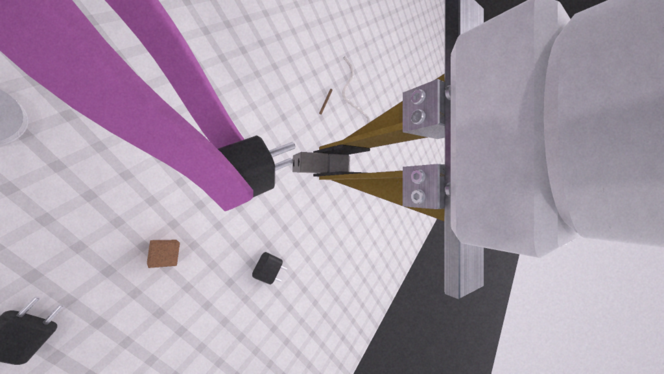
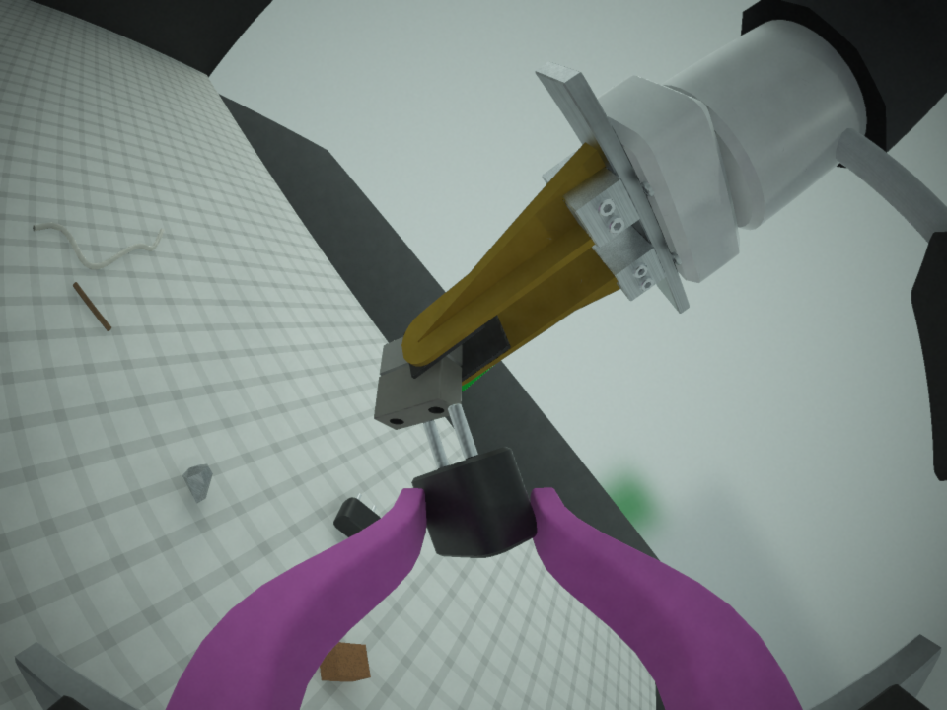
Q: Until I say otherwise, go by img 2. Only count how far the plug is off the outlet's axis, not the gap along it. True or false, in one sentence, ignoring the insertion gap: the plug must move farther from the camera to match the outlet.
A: True, it must move farther from the camera.
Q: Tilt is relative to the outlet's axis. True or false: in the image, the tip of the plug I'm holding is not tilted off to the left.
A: False
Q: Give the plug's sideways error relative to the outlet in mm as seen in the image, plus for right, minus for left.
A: +8.4 mm
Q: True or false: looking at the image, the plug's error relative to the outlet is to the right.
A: True
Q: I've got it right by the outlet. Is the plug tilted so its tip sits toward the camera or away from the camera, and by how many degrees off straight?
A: Tip toward the camera, 14.9°
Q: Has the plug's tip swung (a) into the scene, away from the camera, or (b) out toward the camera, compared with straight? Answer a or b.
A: b
